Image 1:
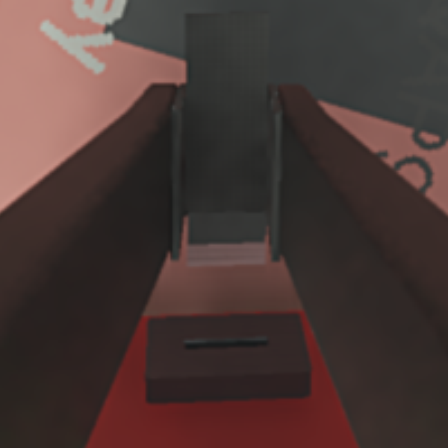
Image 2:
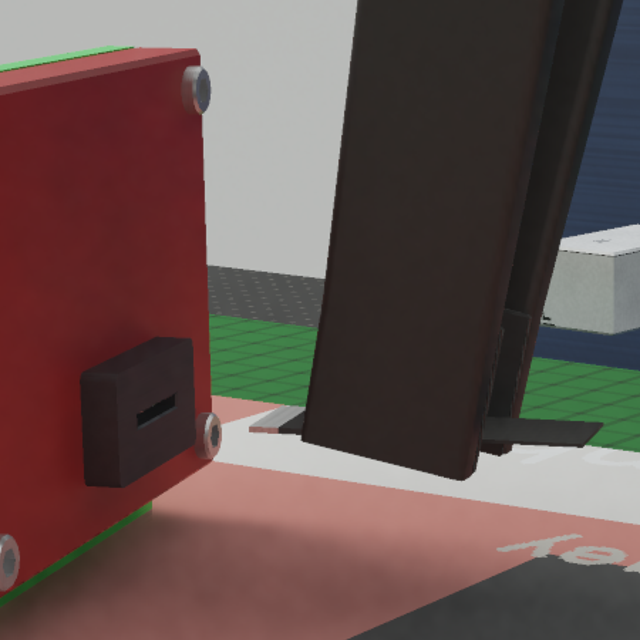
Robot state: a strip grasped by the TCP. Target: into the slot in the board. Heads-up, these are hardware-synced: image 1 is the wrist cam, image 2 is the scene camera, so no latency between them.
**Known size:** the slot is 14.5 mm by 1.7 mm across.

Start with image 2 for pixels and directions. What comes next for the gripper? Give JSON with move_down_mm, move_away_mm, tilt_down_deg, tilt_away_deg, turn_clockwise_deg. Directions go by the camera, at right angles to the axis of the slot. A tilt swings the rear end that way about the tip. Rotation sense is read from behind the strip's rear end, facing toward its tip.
{"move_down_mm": -0.4, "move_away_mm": -0.2, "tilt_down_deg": 0, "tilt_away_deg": 0, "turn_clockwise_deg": 0}

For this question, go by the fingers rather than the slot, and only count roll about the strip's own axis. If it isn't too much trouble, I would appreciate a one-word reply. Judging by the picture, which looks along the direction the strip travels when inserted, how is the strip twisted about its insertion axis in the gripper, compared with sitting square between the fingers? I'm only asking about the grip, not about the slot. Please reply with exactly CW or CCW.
CCW
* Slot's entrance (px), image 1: (226, 343)
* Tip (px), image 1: (226, 263)
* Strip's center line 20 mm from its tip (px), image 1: (226, 156)
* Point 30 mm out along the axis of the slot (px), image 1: (227, 186)
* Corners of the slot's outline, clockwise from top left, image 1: (185, 341), (266, 338), (267, 345), (185, 348)
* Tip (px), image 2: (265, 418)
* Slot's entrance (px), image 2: (157, 410)
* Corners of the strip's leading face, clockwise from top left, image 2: (248, 426), (281, 405), (281, 411), (248, 432)
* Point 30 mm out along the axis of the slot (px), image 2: (370, 421)
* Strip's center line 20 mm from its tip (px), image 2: (408, 425)
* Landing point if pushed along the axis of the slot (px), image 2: (158, 413)
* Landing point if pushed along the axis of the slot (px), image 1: (225, 341)

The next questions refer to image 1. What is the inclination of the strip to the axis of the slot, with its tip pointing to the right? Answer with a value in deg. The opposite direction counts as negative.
0
